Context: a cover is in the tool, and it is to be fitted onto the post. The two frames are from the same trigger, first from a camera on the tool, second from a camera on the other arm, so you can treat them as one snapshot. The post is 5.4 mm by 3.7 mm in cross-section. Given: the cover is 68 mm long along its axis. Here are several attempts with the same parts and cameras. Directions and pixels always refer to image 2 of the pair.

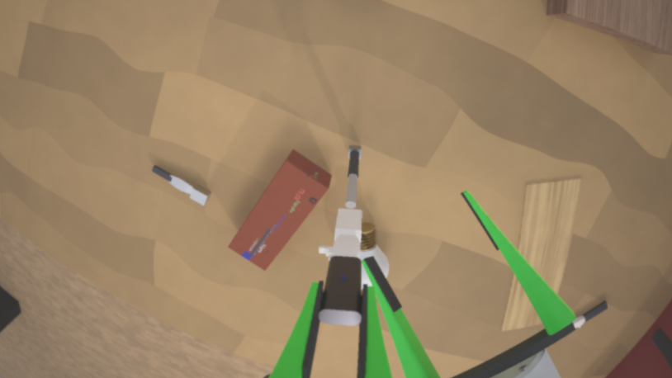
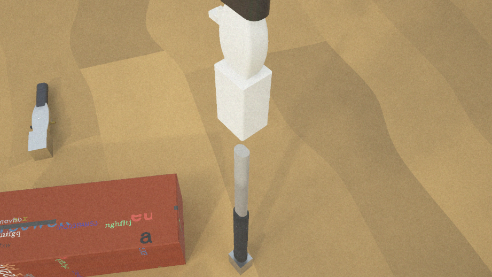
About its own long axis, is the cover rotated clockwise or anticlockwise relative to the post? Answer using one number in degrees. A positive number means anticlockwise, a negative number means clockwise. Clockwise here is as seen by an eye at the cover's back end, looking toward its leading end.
0
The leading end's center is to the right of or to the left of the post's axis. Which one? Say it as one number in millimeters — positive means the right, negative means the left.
0
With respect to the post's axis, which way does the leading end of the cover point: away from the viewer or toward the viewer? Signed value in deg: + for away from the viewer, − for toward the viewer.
0
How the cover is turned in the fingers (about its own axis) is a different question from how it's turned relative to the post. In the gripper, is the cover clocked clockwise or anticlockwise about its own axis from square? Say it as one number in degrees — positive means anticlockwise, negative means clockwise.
0
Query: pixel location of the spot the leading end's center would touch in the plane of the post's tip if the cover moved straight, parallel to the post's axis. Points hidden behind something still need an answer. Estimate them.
x=241, y=150
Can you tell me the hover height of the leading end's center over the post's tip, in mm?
14 mm

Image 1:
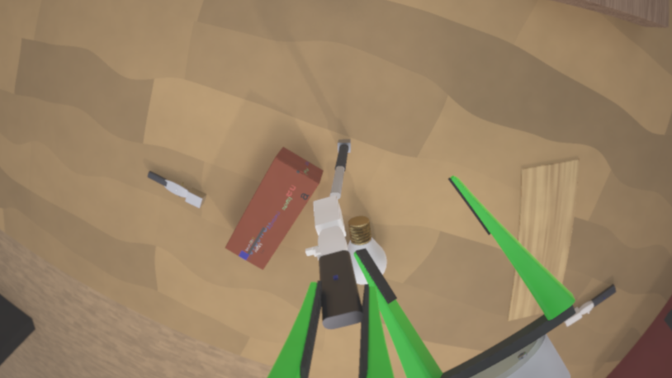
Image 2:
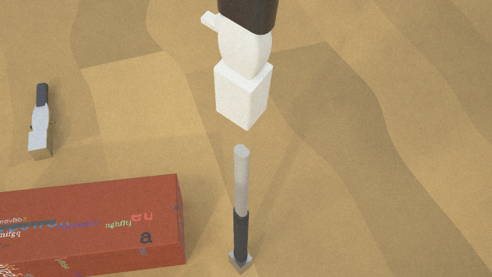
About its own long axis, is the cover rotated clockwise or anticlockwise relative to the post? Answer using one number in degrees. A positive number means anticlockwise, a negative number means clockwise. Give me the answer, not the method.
14
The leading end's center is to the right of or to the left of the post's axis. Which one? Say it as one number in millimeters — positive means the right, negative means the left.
0
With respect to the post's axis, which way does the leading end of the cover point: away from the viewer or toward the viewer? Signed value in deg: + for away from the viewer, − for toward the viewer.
12
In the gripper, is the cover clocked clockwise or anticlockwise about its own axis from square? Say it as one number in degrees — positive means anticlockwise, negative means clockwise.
17
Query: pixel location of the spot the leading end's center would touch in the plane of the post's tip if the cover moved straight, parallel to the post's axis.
x=240, y=142
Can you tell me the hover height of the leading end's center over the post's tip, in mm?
16 mm

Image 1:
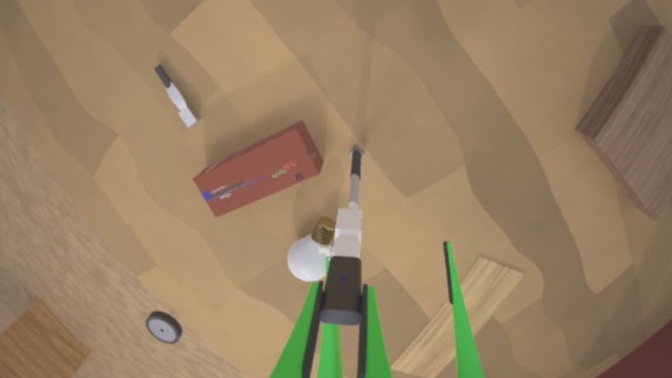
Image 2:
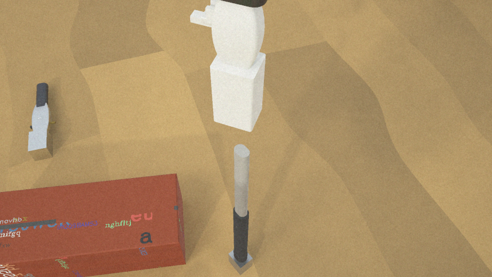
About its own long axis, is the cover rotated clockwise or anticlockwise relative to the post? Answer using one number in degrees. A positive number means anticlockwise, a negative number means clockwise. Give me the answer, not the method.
30
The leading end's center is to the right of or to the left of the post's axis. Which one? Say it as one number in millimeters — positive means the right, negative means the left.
-1
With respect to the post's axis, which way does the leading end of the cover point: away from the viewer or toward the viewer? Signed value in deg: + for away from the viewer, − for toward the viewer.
0
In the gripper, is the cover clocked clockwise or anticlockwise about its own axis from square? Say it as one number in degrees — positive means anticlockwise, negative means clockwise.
0
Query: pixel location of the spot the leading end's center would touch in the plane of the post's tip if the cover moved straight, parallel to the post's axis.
x=238, y=147
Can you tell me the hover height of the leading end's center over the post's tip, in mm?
15 mm

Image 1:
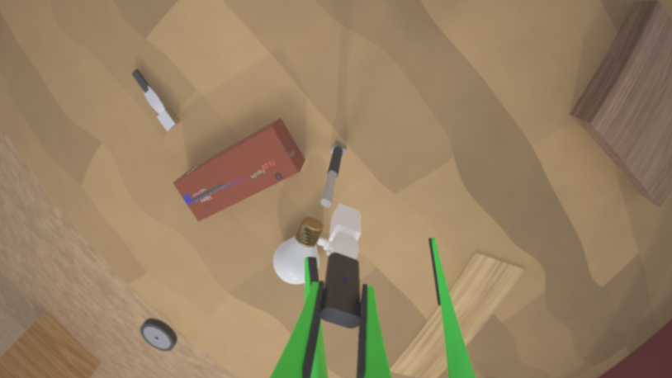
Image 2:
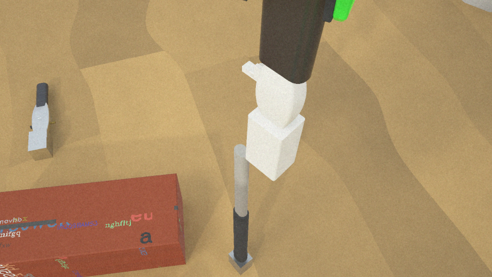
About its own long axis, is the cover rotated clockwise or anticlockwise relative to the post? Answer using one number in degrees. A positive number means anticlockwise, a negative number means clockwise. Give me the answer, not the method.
7
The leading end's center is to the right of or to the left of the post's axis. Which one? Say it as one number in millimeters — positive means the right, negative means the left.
8
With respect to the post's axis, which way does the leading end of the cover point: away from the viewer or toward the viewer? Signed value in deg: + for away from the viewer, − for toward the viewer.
2
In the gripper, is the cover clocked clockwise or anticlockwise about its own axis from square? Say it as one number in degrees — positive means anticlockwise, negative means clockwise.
-20
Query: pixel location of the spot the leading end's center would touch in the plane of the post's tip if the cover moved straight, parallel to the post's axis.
x=268, y=169
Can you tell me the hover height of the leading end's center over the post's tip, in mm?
5 mm

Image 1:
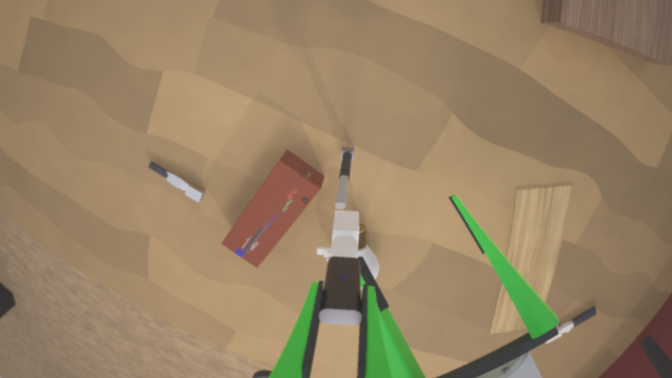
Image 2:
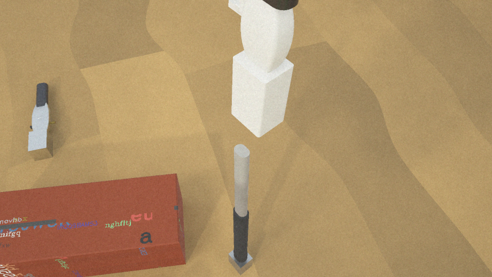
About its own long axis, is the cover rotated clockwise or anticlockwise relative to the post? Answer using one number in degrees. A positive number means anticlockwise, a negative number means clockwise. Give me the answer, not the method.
1
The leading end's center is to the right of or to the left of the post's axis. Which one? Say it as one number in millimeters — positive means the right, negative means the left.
4
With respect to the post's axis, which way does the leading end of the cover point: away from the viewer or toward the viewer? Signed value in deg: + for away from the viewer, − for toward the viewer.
0
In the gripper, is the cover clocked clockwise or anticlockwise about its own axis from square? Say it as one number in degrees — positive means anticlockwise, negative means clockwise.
0
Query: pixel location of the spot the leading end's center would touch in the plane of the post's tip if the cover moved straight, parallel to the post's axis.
x=255, y=155
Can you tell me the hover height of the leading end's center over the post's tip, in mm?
18 mm
